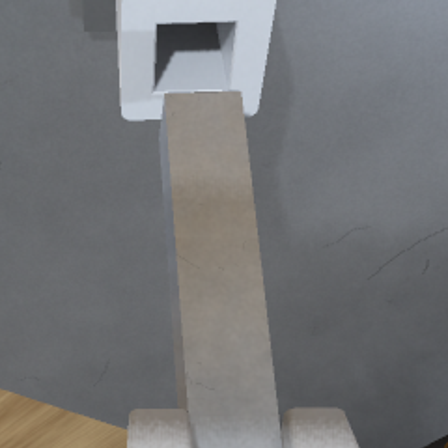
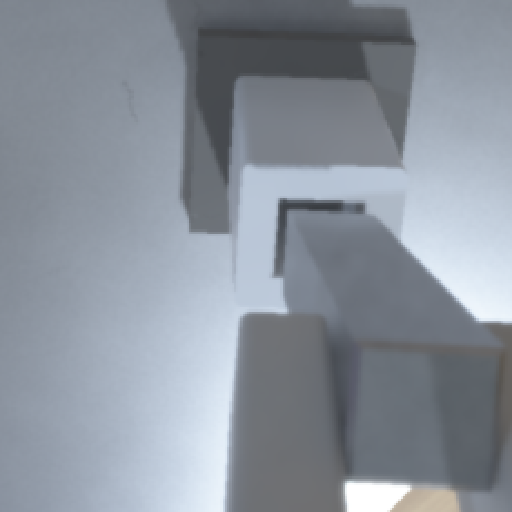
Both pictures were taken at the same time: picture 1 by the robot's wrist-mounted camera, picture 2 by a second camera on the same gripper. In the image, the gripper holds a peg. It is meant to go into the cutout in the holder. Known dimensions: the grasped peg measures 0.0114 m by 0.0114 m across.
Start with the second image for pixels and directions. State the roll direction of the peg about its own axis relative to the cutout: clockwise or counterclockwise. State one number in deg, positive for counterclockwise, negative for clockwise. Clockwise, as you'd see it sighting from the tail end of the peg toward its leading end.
-1
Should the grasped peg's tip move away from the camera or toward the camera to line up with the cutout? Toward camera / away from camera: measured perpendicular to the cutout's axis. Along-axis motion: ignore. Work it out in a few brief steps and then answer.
The second image: leading end at [327, 253], cutout at [318, 239]
The first image: leading end at [198, 112], cutout at [194, 59]
Let g be the gap along the axis, d the offset away from the second image's camera, and s the offset to the right in the second image
s ≈ 0.8 mm
In the second image it looks 2.0 mm out along the axis: 0.46 g + 0.89 d = 2.0
In the first image it looks 7.9 mm out along the axis: 0.57 g - 0.82 d + 0.06 s = 7.9
Solving: g = 9.8 mm, d = -2.8 mm
Answer: Away
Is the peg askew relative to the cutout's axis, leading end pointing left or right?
Left
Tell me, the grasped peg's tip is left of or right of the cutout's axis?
Right
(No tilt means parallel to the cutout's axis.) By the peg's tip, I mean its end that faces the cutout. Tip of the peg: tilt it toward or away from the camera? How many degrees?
Toward, 17°
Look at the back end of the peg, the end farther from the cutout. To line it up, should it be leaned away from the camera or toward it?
Away
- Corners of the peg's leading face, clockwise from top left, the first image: [167, 92], [236, 90], [226, 130], [162, 133]
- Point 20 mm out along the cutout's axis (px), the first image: [205, 140]
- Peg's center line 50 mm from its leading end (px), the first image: [226, 426]
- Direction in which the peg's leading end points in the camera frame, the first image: [-0.03, -0.94, 0.35]
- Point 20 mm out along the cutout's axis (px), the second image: [333, 309]
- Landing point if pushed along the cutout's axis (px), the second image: [320, 221]
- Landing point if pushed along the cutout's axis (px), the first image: [192, 74]
